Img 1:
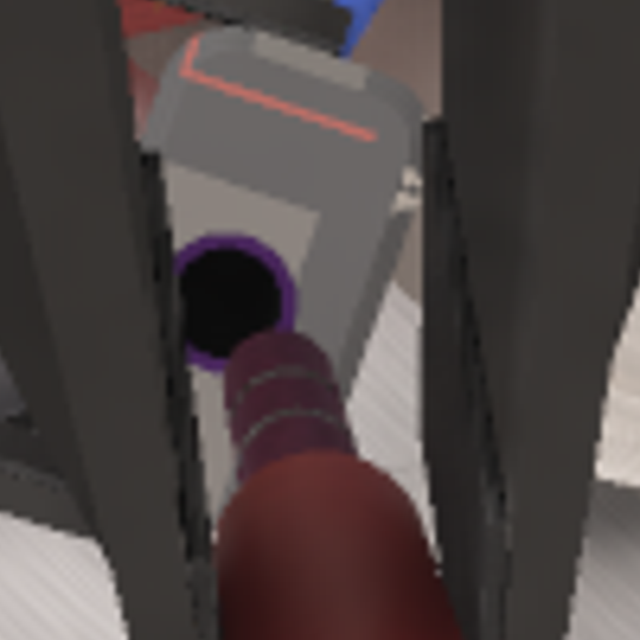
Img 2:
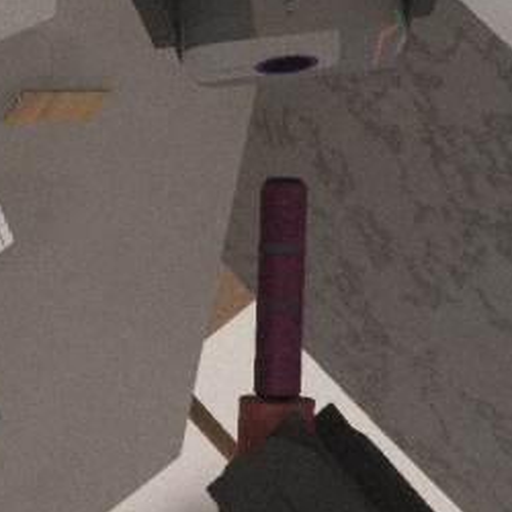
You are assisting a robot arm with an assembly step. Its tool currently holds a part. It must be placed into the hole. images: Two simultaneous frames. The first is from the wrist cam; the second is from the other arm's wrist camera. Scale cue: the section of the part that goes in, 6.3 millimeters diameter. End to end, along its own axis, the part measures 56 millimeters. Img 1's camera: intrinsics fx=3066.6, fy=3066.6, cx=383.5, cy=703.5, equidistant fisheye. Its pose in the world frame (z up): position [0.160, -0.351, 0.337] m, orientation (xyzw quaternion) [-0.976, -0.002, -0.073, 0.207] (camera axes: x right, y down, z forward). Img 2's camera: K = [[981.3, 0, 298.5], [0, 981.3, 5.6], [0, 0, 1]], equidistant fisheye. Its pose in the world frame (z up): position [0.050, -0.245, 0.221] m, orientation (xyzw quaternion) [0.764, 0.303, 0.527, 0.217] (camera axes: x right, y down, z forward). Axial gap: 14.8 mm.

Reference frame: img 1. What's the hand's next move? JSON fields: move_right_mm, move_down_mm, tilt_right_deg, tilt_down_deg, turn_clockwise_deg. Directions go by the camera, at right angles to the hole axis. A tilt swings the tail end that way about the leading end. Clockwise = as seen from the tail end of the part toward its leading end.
{"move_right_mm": -2.6, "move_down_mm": -3.2, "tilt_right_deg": -2, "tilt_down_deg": -10, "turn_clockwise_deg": 0}
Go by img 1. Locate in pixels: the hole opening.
x=226, y=303
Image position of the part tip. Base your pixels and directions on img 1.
x=277, y=379
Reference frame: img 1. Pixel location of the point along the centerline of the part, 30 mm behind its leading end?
x=319, y=554
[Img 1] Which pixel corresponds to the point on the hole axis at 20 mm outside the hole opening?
x=231, y=331
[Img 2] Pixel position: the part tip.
x=284, y=178
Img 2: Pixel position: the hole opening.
x=286, y=64
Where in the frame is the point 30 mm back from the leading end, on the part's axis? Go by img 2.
x=276, y=398
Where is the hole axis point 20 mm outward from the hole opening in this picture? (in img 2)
x=304, y=210
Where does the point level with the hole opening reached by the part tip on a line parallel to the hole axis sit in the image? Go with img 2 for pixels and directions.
x=271, y=73
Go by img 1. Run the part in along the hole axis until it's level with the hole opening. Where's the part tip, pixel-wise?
x=269, y=354
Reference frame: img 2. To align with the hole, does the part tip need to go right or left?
Right
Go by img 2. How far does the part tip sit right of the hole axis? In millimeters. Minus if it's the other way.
-2.2
